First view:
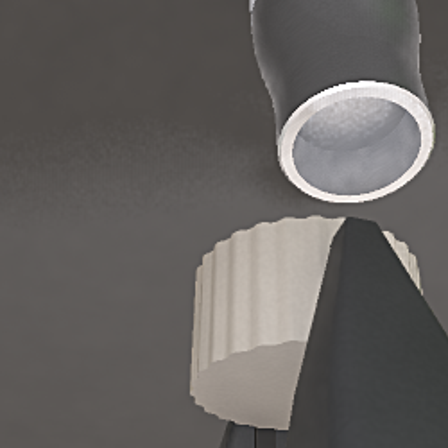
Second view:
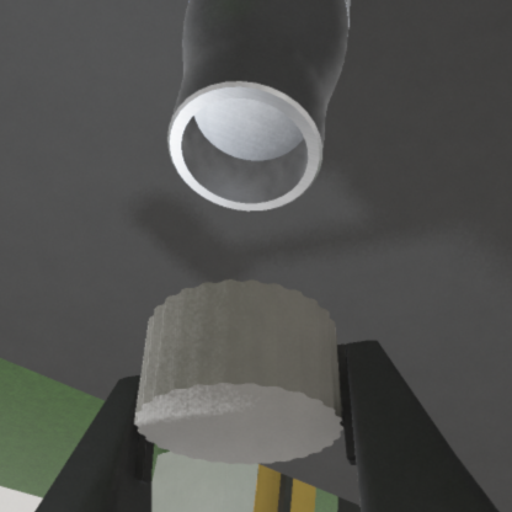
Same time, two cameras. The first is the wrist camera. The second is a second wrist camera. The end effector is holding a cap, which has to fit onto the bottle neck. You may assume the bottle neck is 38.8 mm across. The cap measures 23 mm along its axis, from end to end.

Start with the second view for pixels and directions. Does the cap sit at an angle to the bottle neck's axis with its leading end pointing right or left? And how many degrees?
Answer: 5 degrees left
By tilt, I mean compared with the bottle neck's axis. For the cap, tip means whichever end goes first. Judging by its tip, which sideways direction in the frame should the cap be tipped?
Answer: Right
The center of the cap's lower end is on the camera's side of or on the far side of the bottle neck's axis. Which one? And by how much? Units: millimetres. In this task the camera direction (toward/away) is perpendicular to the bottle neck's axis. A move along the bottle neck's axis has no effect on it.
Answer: 15 mm to the far side
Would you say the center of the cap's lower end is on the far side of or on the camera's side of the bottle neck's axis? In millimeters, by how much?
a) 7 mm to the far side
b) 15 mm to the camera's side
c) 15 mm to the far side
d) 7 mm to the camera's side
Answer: c
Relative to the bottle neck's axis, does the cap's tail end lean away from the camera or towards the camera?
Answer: towards
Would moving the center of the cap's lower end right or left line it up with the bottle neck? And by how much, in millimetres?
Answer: 7 mm left
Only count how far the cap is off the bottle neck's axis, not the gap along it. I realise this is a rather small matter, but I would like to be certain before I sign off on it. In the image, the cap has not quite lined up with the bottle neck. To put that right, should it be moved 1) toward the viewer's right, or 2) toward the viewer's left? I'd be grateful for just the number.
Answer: 2
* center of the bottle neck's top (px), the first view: [356, 150]
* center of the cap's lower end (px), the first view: [307, 282]
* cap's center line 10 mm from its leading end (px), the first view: [309, 327]
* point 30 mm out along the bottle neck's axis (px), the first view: [374, 244]
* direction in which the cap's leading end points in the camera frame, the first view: [-0.03, -0.87, 0.50]
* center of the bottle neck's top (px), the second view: [244, 156]
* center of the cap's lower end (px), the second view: [242, 338]
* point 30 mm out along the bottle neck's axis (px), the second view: [227, 249]
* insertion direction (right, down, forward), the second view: [0.13, -0.86, 0.49]
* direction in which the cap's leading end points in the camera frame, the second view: [0.03, -0.86, 0.51]
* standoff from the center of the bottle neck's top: 43 mm
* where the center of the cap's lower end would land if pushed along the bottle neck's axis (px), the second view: [261, 205]
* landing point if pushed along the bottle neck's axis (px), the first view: [292, 137]
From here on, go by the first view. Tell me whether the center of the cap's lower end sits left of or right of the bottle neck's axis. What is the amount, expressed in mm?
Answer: 15 mm left
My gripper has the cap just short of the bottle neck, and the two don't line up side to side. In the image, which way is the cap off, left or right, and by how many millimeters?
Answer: Left, 15 mm
